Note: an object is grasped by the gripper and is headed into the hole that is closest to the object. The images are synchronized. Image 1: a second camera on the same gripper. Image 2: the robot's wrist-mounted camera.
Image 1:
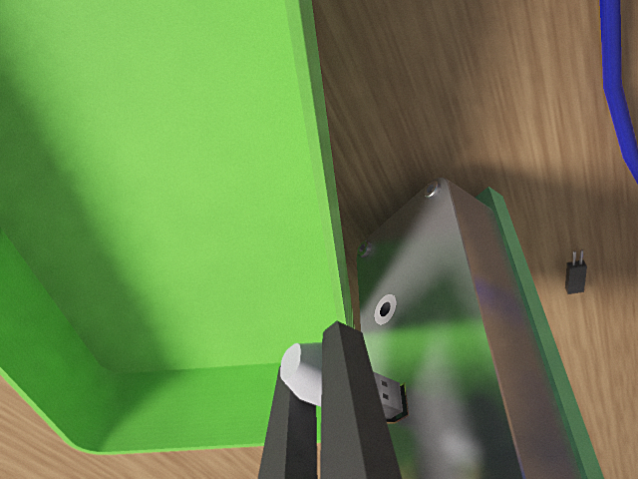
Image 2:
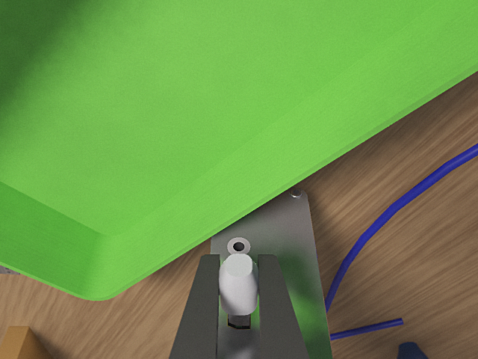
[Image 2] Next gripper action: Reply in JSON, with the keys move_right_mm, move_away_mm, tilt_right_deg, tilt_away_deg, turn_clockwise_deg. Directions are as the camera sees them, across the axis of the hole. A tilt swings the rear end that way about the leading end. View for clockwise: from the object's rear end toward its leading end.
{"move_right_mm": 0.0, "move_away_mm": -0.3, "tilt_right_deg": 0, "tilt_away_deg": 0, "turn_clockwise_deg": 0}
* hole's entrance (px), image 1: [395, 405]
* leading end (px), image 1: [392, 403]
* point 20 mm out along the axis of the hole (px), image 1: [333, 380]
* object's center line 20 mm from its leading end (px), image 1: [330, 377]
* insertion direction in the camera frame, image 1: [0.80, 0.43, 0.42]
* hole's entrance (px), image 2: [238, 317]
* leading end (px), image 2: [238, 315]
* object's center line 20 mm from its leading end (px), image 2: [238, 285]
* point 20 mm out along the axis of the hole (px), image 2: [238, 287]
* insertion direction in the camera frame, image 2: [0.00, 0.71, 0.70]
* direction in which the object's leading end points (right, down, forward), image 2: [0.00, 0.71, 0.70]
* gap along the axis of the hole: 1.1 mm
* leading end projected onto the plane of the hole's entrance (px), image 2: [238, 316]
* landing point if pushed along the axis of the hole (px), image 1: [395, 404]
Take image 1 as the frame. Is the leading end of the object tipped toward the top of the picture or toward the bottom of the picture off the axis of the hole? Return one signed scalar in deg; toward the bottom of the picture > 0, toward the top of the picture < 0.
0
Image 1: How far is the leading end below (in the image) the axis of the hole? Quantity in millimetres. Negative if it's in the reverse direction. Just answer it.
-0.2
